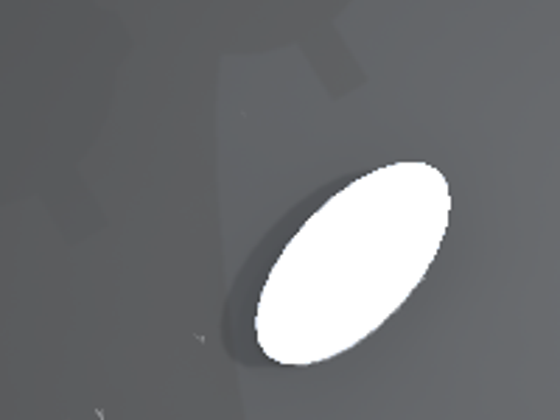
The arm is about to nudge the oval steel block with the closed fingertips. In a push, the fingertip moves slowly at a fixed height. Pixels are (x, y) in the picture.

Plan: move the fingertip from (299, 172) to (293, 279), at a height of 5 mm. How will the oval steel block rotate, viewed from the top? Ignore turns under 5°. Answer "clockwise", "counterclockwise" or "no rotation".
counterclockwise
